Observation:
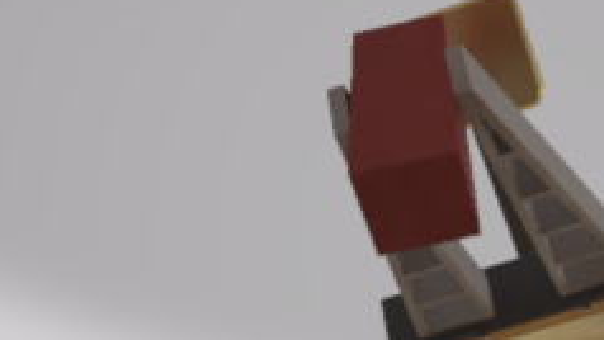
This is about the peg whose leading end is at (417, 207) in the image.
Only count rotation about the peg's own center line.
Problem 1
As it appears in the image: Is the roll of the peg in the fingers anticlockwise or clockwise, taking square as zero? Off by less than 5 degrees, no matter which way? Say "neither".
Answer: Clockwise
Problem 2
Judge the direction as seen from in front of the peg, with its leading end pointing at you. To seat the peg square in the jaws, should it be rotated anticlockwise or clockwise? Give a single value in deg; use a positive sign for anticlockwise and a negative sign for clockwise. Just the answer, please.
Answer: 7
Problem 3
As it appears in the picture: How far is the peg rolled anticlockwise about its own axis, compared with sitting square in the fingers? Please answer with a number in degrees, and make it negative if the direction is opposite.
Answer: -7
